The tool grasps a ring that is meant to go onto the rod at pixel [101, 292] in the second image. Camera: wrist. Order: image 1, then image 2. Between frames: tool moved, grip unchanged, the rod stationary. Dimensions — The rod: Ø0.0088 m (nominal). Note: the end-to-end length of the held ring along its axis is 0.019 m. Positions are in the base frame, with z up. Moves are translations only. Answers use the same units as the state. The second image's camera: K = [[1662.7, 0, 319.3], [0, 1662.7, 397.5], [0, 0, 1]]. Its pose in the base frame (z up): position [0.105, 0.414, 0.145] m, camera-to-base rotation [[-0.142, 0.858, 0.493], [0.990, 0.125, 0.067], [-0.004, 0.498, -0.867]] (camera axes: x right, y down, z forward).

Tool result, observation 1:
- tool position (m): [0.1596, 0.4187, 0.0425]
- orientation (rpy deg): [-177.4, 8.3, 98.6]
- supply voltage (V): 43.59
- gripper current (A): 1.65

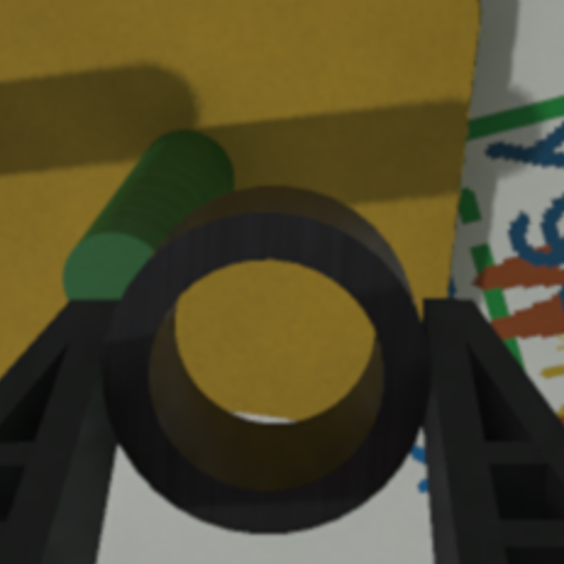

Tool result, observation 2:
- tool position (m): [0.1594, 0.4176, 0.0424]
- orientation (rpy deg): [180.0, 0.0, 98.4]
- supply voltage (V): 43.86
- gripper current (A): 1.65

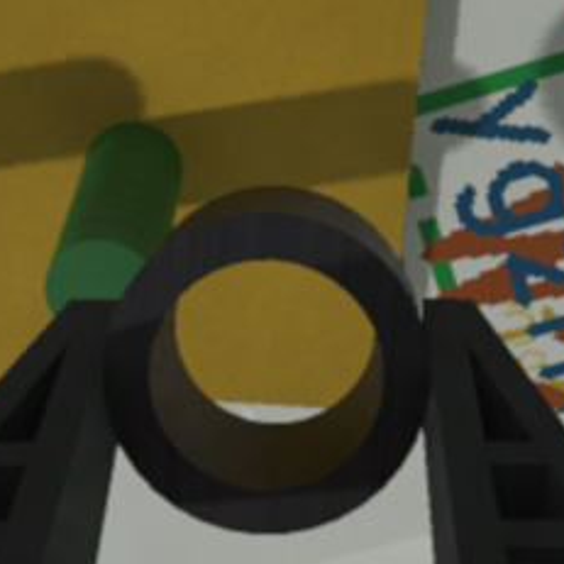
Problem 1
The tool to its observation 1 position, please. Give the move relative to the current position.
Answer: [0.0002, 0.0011, 0.0001]
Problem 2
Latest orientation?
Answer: [180.0, 0.0, 98.4]
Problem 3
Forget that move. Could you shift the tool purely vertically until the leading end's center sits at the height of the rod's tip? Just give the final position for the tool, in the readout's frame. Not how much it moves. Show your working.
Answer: Now at [0.1594, 0.4176, 0.0424]
Move by [0.0000, 0.0000, -0.0058]
x: 0.1594 + 0.0000 = 0.1594
y: 0.4176 + 0.0000 = 0.4176
z: 0.0424 - 0.0058 = 0.0366
So: [0.1594, 0.4176, 0.0366]
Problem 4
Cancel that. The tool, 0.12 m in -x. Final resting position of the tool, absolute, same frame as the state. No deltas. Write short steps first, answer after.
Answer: Now at [0.1594, 0.4176, 0.0424]
Move by [-0.1200, 0.0000, 0.0000]
x: 0.1594 - 0.1200 = 0.0394
y: 0.4176 + 0.0000 = 0.4176
z: 0.0424 + 0.0000 = 0.0424
So: [0.0394, 0.4176, 0.0424]
